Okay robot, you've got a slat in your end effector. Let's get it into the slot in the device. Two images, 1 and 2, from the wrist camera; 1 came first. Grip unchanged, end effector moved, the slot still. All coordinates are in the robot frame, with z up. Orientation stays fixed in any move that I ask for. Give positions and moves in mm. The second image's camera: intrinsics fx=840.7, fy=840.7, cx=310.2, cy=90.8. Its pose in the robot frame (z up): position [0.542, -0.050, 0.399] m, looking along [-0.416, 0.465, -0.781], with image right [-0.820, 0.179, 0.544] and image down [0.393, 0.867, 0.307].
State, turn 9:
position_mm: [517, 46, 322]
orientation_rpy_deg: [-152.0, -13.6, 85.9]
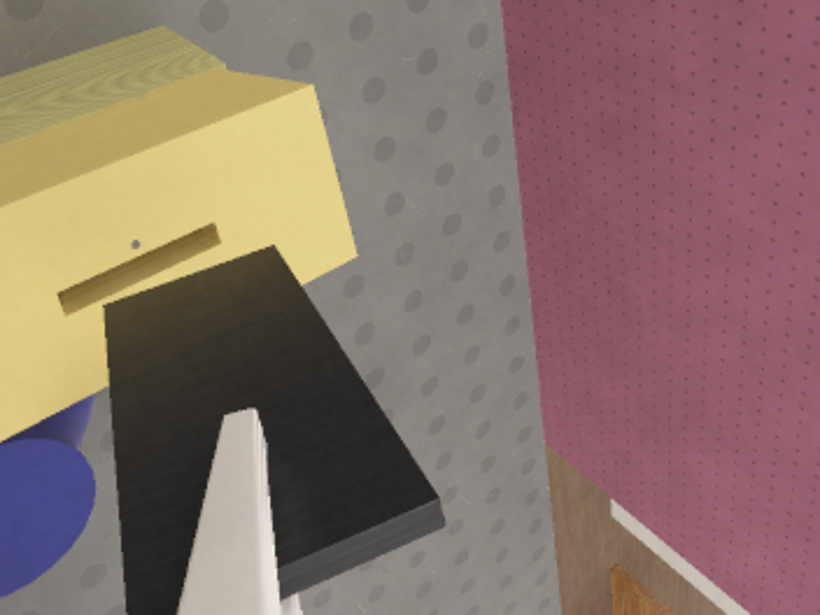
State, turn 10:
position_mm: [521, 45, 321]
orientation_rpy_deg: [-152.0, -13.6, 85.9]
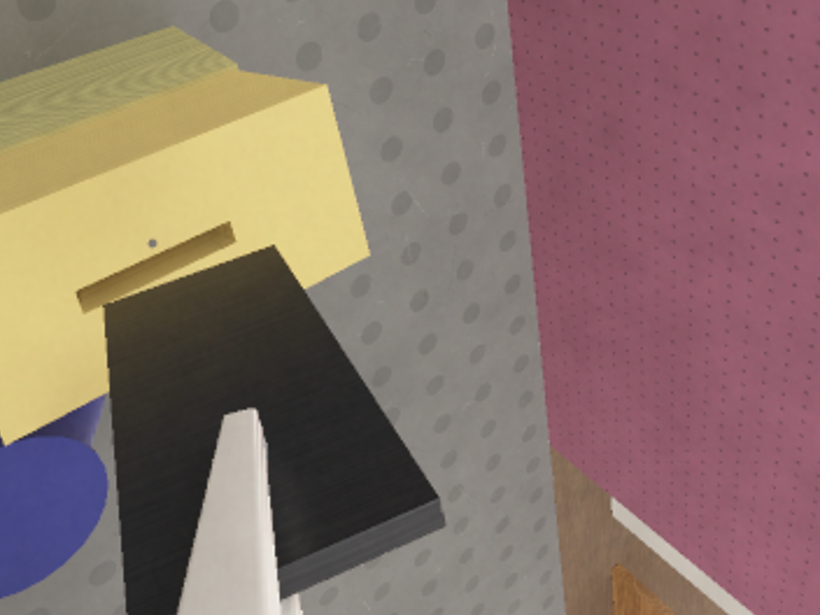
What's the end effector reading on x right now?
521
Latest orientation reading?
[-152.0, -13.6, 85.9]
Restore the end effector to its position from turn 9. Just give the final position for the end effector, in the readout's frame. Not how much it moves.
[517, 46, 322]
